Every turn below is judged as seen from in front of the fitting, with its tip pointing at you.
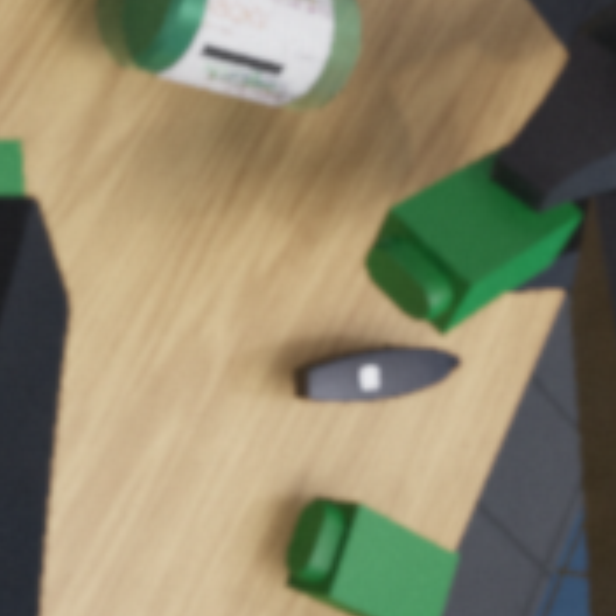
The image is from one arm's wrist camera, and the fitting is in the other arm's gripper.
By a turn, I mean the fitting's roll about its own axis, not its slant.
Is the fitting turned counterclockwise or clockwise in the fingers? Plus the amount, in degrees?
clockwise, 6°
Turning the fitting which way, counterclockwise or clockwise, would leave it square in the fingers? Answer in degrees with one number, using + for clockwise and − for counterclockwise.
-6
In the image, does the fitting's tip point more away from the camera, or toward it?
toward
